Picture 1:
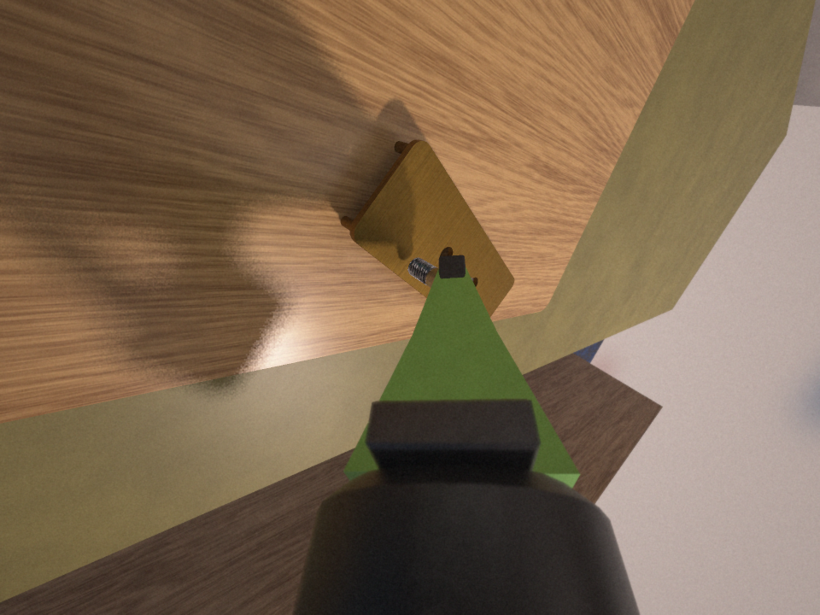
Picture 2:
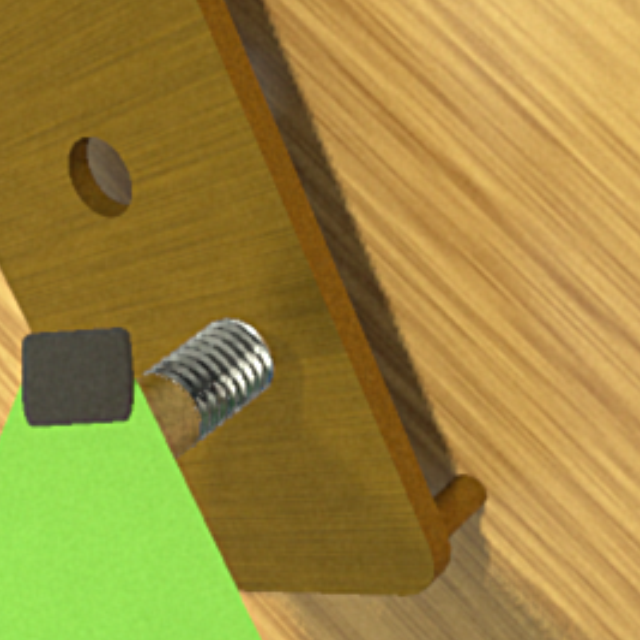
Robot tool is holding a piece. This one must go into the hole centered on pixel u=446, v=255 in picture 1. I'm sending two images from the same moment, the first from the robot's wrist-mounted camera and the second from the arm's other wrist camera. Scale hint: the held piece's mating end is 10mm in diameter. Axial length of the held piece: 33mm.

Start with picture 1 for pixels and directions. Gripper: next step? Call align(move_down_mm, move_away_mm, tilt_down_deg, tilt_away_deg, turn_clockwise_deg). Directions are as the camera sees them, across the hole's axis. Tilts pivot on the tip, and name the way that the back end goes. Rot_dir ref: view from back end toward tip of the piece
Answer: align(-13.1, 26.2, 0, 0, 0)
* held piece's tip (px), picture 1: (415, 266)
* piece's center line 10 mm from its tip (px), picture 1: (428, 274)
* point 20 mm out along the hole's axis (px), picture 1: (472, 269)
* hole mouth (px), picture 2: (99, 177)
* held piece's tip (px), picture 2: (241, 354)
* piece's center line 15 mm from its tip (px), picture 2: (157, 418)
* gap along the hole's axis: 6.6 mm
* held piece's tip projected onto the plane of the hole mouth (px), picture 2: (275, 327)
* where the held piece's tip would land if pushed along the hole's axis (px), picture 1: (406, 261)
